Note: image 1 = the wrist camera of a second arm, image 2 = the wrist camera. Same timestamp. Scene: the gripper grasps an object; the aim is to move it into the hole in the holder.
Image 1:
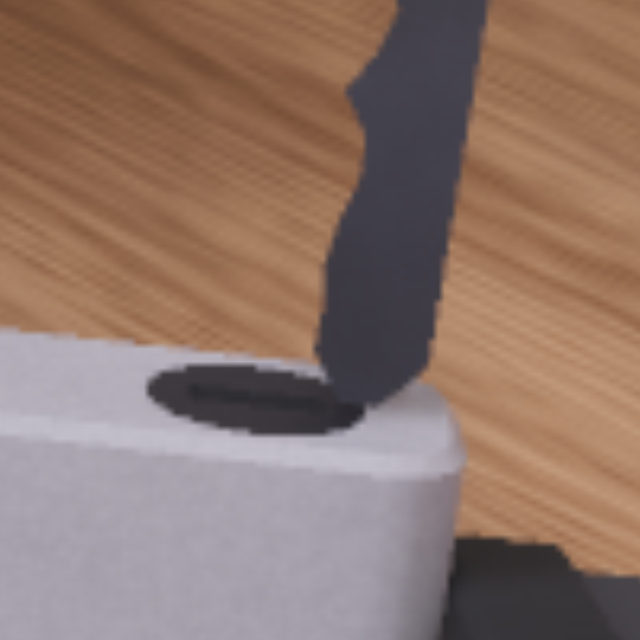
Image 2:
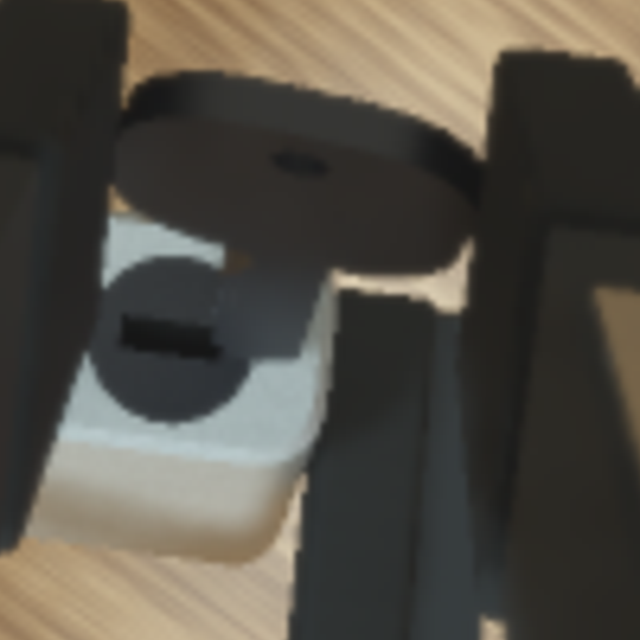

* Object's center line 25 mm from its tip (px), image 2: (275, 249)
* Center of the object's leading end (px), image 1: (357, 401)
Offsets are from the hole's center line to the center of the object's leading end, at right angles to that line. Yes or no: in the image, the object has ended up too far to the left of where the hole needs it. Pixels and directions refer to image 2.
No
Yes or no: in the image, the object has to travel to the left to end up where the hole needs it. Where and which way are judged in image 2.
Yes
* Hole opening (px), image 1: (255, 399)
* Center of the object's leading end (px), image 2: (249, 346)
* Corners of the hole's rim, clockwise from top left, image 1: (189, 385), (322, 399), (323, 413), (187, 398)
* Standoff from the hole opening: 0.0006 m
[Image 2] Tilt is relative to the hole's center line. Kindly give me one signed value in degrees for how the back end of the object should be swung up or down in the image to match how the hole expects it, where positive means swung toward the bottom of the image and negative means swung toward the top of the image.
+5.5°
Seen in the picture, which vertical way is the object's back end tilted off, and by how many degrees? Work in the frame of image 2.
Up, 5.5°
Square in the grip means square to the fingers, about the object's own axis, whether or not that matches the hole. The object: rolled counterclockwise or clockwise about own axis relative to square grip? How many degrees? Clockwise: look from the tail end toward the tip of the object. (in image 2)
4.7 deg clockwise
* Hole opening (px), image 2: (171, 338)
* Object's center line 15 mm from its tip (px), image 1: (395, 165)
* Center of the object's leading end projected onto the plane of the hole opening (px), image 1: (356, 410)
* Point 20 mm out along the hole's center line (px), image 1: (293, 86)
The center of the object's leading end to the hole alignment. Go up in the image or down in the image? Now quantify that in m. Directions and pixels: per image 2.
0.0008 m up
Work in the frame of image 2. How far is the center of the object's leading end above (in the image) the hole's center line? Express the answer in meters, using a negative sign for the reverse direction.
-0.0008
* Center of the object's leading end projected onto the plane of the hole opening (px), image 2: (249, 347)
